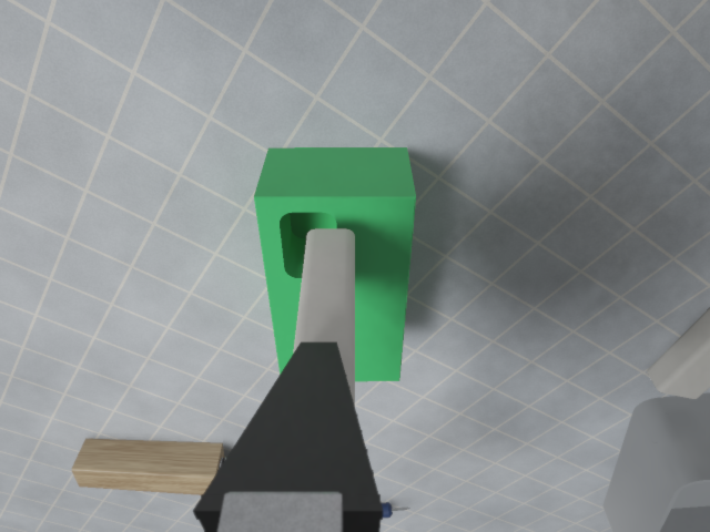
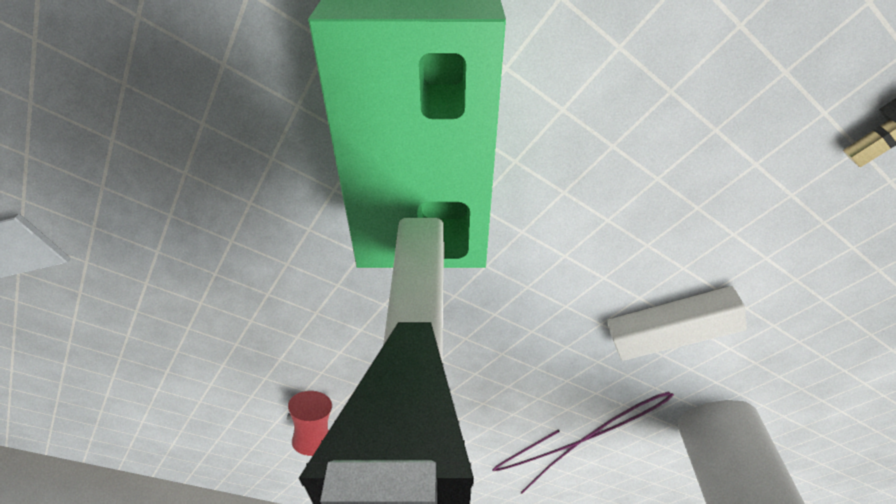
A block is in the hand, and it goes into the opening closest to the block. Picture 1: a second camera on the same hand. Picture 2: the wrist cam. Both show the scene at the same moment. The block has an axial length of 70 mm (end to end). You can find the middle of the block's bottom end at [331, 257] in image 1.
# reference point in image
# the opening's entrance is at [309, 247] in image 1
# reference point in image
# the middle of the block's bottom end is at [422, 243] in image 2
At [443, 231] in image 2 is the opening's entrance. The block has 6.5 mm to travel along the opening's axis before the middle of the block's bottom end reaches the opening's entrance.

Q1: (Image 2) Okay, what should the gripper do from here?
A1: Swing the block's tail end 2° away from the camera, pivoting on its tip. Move the block 8.3 mm right. Then slide it straight in.
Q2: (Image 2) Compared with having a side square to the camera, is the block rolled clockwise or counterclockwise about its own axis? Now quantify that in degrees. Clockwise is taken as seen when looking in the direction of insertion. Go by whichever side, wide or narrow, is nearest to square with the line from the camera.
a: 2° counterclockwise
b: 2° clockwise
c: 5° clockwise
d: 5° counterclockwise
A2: d
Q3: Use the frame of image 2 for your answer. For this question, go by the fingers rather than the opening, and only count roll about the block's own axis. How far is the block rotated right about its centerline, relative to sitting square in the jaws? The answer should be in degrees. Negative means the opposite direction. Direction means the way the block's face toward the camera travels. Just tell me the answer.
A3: 0
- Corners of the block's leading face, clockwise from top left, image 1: [308, 229], [352, 229], [352, 282], [312, 282]
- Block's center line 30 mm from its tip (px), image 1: [328, 320]
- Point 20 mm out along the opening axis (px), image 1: [305, 283]
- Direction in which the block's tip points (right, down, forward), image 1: [0.00, -0.66, 0.75]
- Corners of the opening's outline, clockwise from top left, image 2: [416, 201], [470, 201], [468, 259], [419, 259]
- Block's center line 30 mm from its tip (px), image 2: [418, 301]
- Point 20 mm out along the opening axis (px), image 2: [443, 268]
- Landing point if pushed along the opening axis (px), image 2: [422, 232]
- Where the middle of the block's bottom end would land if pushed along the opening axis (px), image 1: [332, 246]
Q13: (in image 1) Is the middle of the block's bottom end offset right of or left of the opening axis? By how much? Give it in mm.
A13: Right, 8.2 mm
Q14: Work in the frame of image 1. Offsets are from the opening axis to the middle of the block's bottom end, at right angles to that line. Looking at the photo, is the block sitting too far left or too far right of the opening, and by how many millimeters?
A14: Too far right, 8.2 mm
